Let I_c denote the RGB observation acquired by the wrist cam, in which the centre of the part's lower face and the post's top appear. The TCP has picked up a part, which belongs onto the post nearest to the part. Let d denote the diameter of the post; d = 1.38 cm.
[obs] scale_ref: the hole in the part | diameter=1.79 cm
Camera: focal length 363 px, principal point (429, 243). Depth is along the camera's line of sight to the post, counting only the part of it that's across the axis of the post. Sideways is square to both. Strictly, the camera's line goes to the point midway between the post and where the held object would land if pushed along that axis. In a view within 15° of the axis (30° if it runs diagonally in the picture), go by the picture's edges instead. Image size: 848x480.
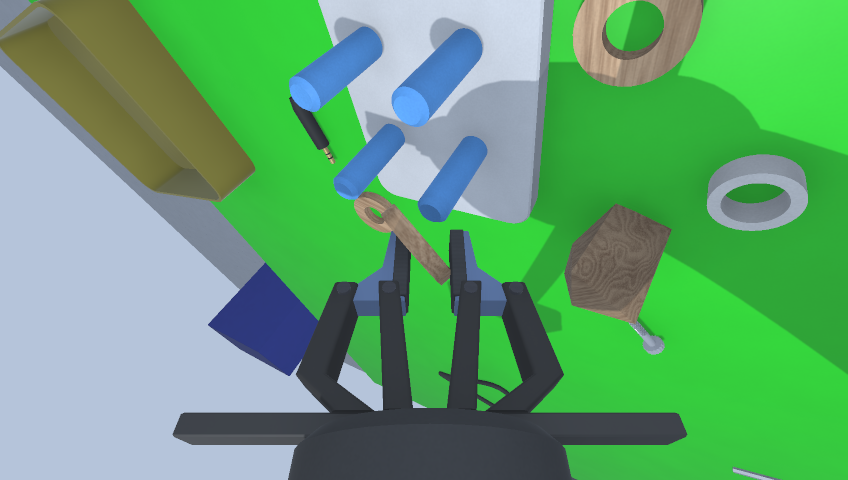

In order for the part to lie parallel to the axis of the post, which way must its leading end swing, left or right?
Left
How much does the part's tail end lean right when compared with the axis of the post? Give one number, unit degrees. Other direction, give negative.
-16
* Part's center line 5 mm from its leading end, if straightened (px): (418, 247)
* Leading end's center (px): (424, 238)
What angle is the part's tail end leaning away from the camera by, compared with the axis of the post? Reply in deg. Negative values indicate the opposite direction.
+32
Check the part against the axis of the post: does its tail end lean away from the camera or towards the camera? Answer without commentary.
Away
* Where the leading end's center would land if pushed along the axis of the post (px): (436, 220)
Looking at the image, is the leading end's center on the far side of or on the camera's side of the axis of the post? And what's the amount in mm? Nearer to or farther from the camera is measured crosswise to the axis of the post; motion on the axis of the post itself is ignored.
Far side, 2 mm
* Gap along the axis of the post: 11 mm
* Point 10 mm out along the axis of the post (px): (418, 230)
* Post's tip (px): (430, 213)
